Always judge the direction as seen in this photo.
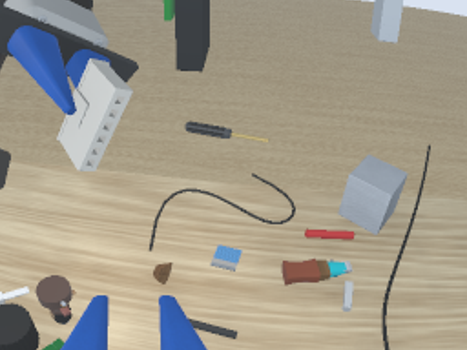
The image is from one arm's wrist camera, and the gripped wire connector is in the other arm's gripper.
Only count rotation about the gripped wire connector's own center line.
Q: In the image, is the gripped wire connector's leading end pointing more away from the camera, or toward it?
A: toward
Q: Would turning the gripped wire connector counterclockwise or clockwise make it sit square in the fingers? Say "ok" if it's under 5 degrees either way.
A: clockwise
